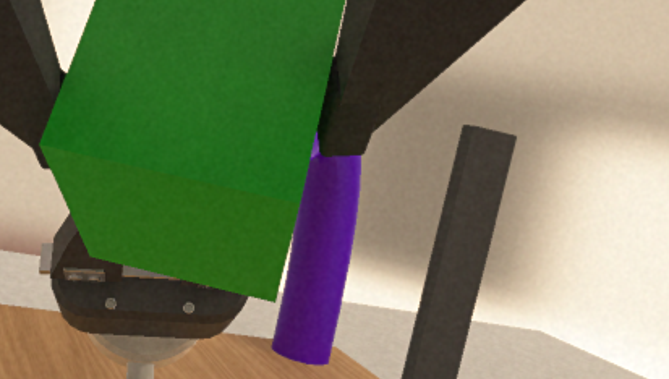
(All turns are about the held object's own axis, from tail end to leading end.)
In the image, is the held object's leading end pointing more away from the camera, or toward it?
away
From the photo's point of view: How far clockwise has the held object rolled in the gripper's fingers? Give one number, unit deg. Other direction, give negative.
17
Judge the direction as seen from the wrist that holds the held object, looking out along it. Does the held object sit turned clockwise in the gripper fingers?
yes
